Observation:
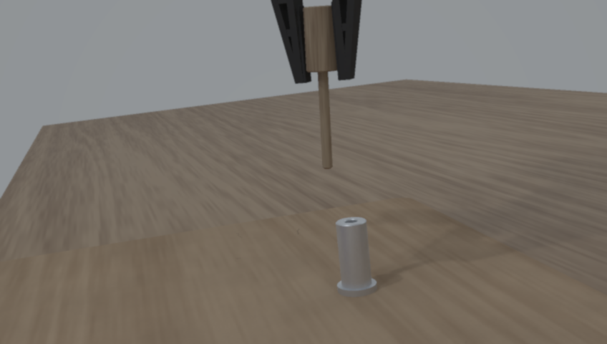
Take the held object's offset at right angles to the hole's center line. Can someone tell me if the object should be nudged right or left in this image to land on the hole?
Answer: It should be nudged right.

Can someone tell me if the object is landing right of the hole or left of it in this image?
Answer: It's landing left of it.

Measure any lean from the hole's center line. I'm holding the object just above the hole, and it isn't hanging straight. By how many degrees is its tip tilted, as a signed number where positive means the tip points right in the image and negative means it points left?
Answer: -3°

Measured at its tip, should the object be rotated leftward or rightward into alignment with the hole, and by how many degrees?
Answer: Rightward, 3°
